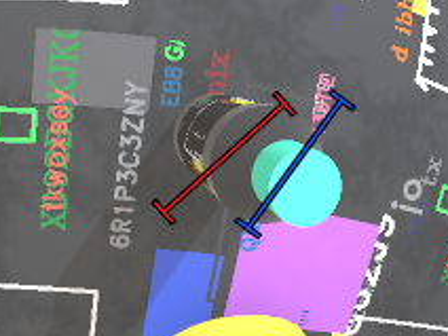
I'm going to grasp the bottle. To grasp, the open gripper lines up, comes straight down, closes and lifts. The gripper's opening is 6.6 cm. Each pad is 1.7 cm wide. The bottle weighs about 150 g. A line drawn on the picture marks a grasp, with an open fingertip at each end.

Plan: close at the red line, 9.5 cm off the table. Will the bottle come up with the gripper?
No
